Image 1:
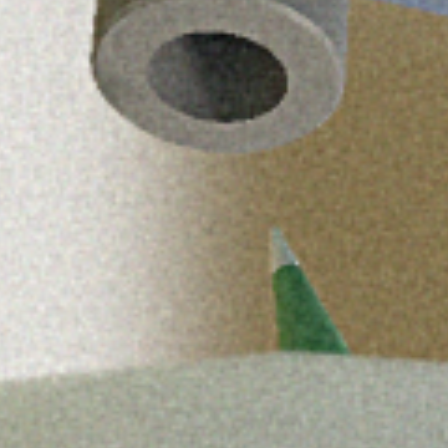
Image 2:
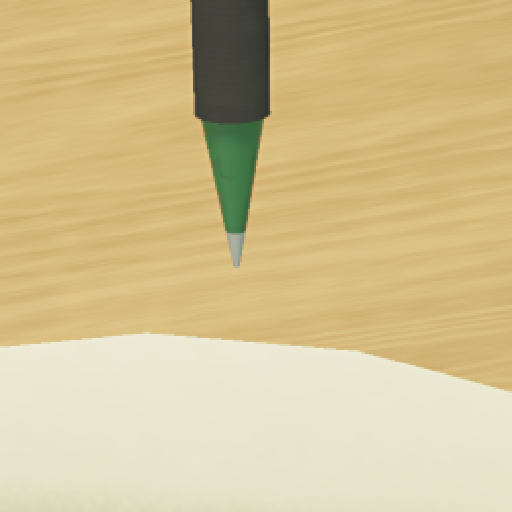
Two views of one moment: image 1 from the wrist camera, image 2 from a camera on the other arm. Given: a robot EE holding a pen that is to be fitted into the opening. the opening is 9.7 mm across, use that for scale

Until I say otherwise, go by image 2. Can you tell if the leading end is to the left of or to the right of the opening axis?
Left
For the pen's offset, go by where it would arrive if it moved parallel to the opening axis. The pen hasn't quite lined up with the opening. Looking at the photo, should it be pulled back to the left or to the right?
It should be pulled back to the right.
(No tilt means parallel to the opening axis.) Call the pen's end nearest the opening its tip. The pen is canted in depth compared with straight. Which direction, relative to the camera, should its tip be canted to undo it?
Toward the camera
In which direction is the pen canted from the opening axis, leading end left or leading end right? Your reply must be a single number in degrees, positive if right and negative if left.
0.5
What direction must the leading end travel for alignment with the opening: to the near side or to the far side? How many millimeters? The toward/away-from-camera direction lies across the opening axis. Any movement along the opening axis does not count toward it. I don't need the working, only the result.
4.0 mm to the far side
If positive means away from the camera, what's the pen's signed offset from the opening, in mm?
-4.0 mm
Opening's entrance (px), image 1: (217, 78)
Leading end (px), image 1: (273, 230)
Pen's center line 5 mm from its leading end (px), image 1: (292, 289)
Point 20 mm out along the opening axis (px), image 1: (200, 326)
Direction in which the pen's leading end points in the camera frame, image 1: [-0.29, -0.88, 0.38]
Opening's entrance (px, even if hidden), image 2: (260, 372)
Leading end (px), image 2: (236, 266)
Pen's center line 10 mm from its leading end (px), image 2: (233, 164)
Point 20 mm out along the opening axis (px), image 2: (258, 173)
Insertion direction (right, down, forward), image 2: [0.01, 0.96, 0.29]
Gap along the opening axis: 11.1 mm
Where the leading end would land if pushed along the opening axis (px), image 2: (238, 378)
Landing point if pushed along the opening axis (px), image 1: (280, 96)
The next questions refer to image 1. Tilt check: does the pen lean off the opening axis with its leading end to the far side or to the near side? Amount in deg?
3.7° to the far side
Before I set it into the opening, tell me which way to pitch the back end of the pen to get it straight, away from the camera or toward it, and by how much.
Away from the camera by 3.7°
